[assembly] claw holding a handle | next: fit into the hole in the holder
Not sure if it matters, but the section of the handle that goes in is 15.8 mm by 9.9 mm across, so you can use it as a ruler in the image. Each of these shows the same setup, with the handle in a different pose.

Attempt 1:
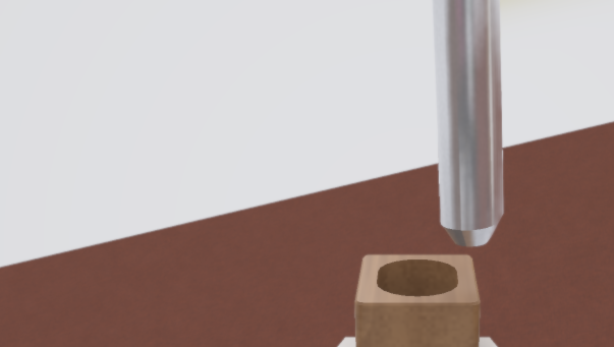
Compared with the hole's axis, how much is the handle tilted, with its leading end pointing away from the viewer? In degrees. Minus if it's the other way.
1
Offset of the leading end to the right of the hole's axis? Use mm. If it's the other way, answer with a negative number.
10.1
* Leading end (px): (473, 238)

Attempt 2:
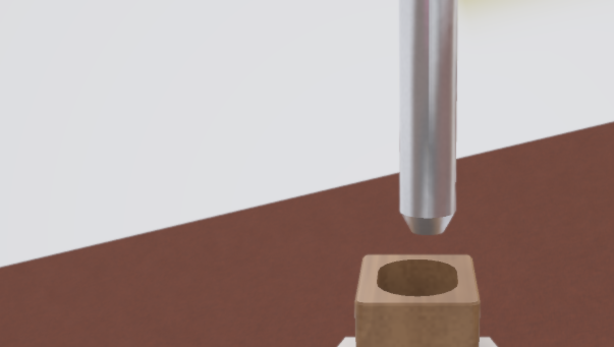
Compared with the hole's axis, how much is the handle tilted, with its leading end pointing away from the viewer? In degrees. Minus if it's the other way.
0
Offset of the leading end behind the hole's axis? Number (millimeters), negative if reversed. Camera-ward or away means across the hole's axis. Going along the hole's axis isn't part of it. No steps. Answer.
0.0
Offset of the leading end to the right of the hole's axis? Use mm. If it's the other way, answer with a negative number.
1.8
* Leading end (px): (427, 227)

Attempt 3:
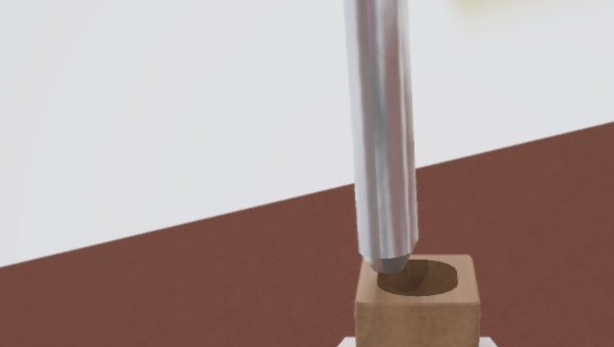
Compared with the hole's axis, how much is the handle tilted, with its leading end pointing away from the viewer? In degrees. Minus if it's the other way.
2
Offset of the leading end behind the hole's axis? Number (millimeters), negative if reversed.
2.2
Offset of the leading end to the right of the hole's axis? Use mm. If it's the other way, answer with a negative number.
-5.0
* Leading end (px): (390, 264)

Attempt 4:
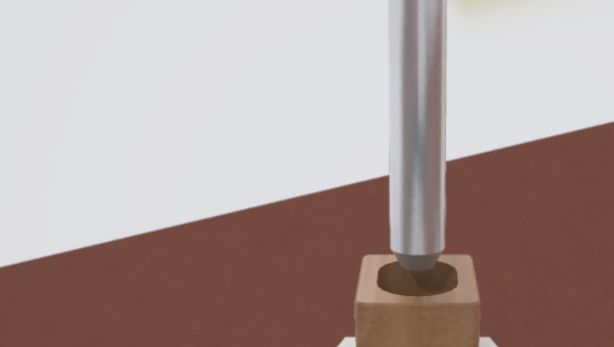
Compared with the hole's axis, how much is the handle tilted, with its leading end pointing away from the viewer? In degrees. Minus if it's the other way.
0
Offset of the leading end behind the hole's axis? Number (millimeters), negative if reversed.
0.0
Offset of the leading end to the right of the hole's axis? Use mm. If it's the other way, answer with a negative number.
0.0
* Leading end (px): (417, 262)

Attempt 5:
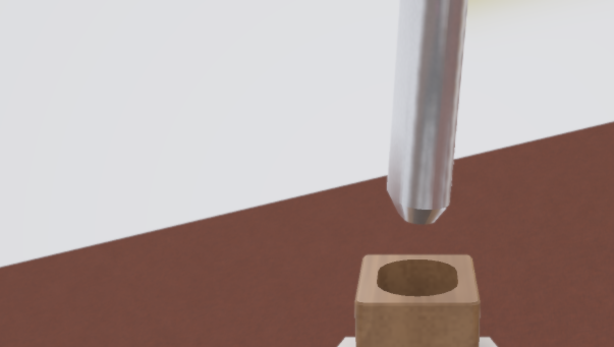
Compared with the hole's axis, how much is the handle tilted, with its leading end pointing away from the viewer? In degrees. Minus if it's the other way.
4
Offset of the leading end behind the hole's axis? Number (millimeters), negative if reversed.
8.0
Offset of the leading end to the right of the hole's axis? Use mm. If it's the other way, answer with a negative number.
-0.2
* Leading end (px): (416, 215)

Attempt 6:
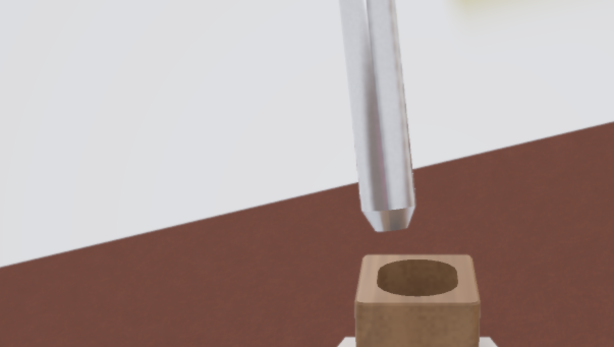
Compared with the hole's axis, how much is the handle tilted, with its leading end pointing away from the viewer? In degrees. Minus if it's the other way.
-10
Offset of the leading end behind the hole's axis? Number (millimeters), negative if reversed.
1.6
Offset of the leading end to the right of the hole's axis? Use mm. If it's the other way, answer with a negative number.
-4.7
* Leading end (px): (391, 227)

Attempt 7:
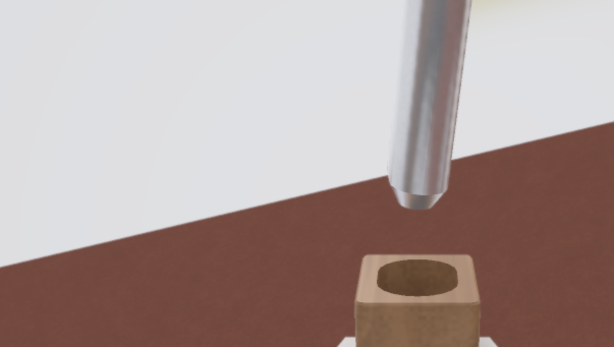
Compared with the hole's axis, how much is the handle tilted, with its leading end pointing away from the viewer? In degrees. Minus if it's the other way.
9
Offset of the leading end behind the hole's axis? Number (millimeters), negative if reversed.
-7.5
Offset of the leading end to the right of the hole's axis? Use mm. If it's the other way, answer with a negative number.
-0.5
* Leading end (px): (414, 198)
